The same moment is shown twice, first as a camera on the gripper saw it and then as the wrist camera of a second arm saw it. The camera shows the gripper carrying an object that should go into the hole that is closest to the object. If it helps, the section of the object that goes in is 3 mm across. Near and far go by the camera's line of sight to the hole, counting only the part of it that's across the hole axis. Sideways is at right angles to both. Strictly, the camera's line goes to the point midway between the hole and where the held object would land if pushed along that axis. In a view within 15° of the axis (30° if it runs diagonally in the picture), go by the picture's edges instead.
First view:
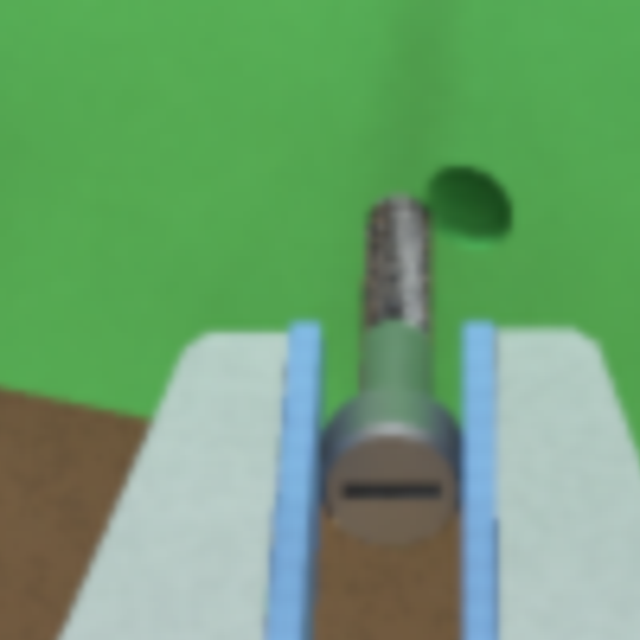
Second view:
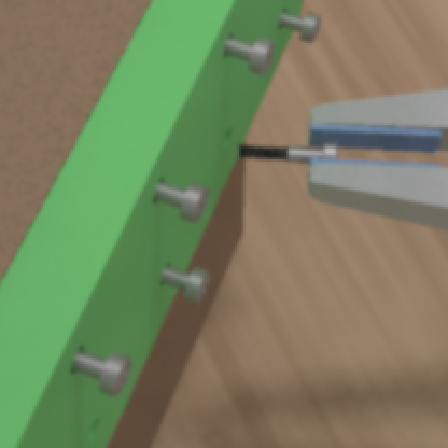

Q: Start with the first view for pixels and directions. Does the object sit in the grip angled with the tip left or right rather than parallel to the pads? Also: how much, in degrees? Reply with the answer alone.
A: 0.0°
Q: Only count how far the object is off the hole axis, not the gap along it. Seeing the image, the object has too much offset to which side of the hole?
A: The left
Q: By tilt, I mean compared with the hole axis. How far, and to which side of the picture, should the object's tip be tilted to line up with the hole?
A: 16.7° to the right
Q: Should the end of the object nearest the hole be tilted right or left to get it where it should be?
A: right
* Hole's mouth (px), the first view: [468, 207]
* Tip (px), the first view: [399, 221]
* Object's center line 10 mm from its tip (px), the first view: [395, 369]
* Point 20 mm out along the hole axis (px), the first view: [308, 495]
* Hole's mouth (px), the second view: [227, 138]
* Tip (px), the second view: [237, 151]
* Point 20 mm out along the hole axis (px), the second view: [334, 174]
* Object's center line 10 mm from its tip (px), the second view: [294, 154]
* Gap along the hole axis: 0.3 cm
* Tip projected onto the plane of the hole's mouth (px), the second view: [222, 146]
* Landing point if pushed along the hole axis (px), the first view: [420, 185]
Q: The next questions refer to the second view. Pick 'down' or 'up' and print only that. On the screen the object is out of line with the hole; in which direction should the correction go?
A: up
